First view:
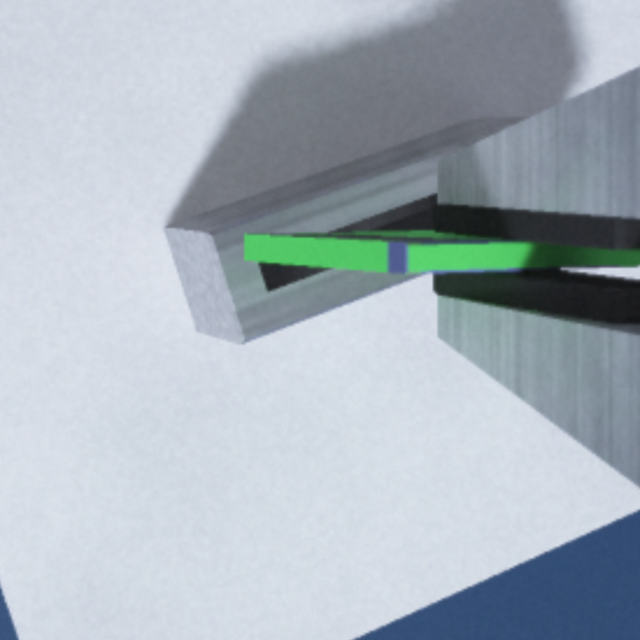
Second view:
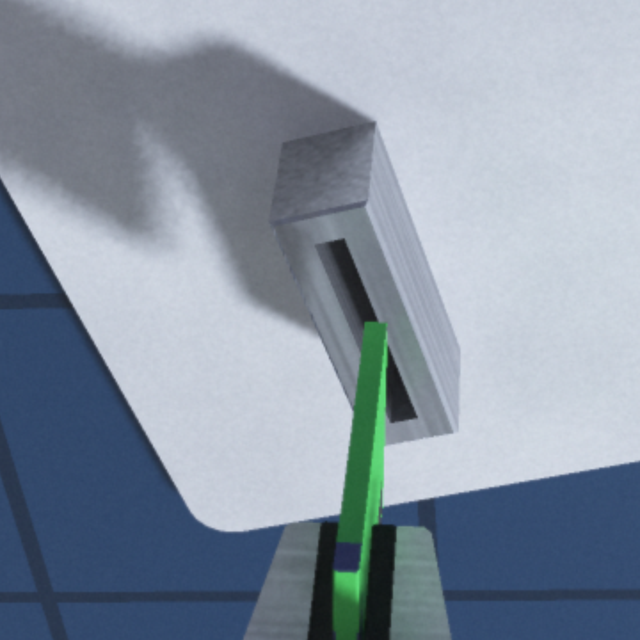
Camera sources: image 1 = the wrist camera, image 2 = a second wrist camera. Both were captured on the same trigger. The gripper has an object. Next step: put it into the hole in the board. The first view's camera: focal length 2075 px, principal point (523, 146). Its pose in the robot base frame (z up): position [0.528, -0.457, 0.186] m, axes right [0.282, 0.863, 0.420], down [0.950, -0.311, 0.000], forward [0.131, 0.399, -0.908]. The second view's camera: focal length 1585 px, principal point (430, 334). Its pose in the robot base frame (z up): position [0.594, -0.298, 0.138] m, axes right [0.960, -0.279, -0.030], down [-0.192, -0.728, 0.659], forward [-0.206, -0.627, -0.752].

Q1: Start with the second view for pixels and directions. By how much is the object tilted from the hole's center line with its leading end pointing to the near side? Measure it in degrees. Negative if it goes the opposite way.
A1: -2.4
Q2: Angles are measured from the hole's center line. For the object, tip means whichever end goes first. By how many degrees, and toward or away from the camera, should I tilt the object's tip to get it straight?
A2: 2.4 degrees, toward the camera.
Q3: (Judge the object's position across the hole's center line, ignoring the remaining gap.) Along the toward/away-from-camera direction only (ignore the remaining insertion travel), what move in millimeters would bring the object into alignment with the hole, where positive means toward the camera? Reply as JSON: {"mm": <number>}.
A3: {"mm": 3.9}
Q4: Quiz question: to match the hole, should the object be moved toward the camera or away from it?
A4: Toward it
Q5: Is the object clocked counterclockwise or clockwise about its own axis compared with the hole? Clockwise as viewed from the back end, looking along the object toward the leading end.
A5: clockwise
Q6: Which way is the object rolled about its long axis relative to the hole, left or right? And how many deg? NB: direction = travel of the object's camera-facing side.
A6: right, 18.1 degrees
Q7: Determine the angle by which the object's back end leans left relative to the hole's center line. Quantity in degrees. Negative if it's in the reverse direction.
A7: +1.3
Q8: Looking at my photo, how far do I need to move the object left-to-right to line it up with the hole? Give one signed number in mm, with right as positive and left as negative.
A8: -1.3 mm
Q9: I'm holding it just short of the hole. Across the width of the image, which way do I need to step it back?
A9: To the left.
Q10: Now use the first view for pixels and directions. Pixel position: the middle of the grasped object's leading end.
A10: (380, 244)
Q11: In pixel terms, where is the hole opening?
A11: (392, 227)
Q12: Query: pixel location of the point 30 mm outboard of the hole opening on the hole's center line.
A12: (539, 241)
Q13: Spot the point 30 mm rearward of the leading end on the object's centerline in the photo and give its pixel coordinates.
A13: (550, 253)
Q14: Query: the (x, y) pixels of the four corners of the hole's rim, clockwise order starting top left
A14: (256, 258), (511, 165), (521, 198), (267, 292)
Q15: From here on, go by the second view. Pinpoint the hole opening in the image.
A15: (368, 335)
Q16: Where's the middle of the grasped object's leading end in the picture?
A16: (374, 415)
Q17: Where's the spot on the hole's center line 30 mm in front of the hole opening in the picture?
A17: (348, 562)
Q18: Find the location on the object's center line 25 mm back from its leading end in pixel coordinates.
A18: (353, 605)
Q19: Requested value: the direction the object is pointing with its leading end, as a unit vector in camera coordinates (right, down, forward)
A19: [0.05, -0.62, 0.78]
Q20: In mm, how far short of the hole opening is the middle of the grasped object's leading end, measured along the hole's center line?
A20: 7.5 mm
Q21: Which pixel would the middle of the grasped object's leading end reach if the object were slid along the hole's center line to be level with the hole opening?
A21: (378, 364)
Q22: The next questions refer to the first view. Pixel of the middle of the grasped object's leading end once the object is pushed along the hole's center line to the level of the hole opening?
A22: (349, 240)
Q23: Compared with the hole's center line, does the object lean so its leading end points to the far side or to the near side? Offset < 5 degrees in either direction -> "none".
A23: none
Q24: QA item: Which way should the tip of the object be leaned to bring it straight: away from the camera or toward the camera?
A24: The tip should be leaned 2.3° away from the camera.
